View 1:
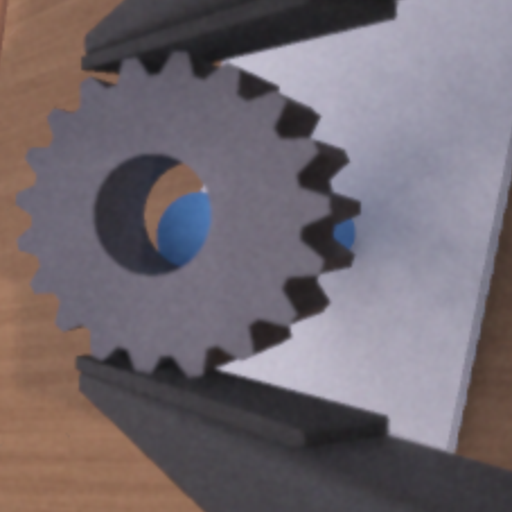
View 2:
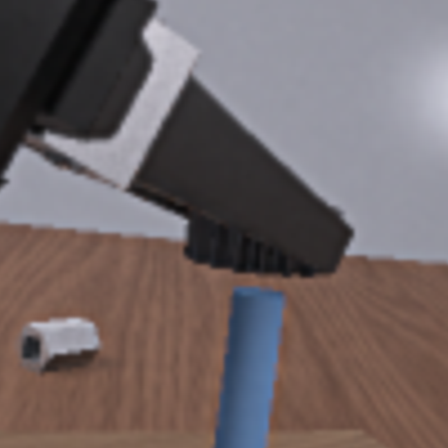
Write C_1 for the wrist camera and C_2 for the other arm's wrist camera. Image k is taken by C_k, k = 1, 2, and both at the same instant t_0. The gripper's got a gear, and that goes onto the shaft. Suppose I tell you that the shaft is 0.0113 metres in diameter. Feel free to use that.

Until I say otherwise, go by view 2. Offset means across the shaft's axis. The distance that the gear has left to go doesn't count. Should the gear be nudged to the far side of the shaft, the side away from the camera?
Yes
